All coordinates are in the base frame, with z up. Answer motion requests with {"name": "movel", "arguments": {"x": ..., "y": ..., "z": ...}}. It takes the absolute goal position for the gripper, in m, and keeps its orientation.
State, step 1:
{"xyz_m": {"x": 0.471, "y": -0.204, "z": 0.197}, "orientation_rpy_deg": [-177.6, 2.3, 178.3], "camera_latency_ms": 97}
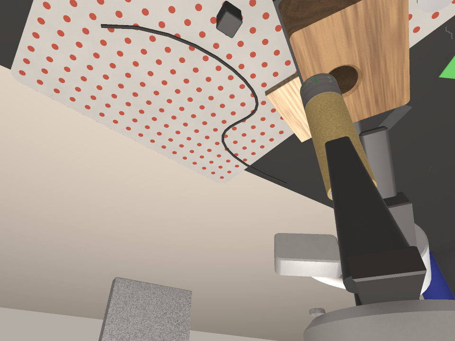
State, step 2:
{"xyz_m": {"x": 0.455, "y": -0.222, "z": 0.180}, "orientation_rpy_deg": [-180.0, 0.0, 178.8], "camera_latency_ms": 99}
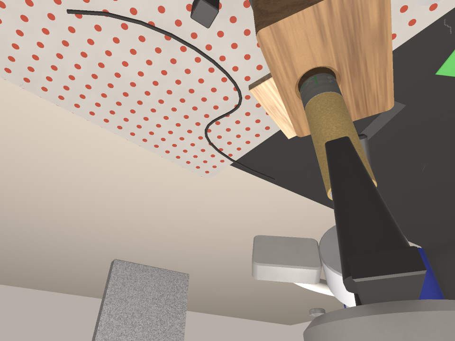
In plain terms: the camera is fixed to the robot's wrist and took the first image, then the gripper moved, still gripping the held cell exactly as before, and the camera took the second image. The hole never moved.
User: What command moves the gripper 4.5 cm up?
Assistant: {"name": "movel", "arguments": {"x": 0.455, "y": -0.222, "z": 0.225}}
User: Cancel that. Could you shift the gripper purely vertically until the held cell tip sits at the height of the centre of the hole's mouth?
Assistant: {"name": "movel", "arguments": {"x": 0.455, "y": -0.222, "z": 0.178}}
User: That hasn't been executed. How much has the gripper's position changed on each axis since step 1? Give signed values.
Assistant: {"x": -0.016, "y": -0.018, "z": -0.017}
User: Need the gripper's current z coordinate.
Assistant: 0.180
